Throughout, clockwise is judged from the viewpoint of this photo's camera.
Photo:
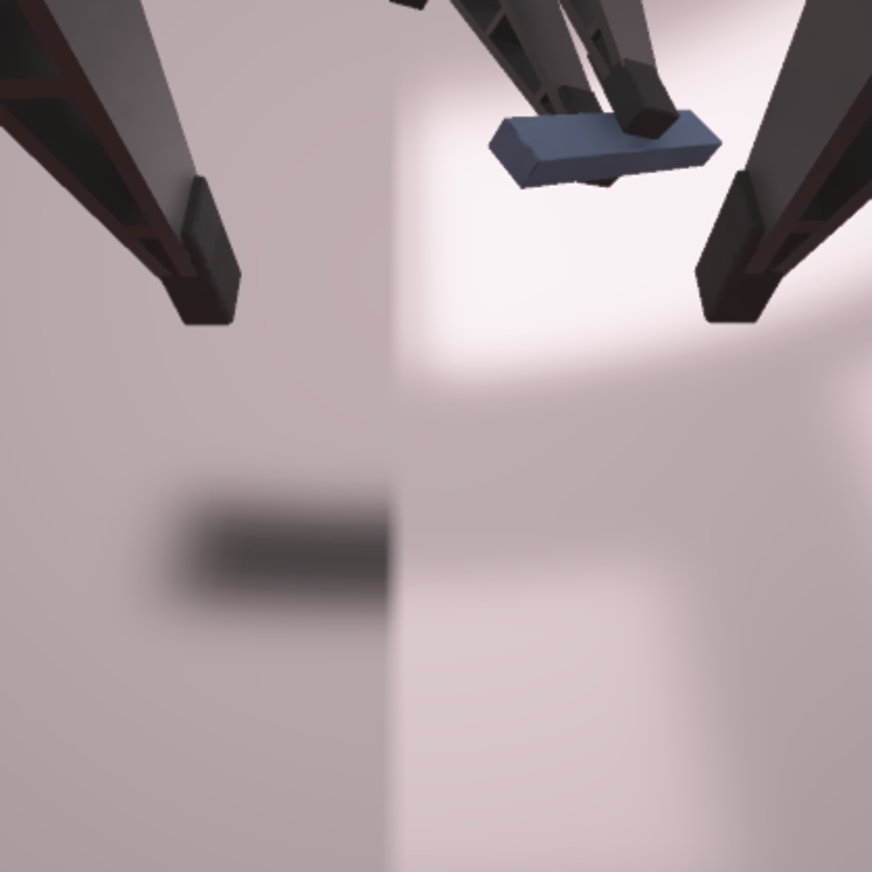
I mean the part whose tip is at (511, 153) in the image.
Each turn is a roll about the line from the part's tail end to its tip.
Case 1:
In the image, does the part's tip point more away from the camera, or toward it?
toward

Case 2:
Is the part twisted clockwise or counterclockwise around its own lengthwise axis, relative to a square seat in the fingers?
counterclockwise
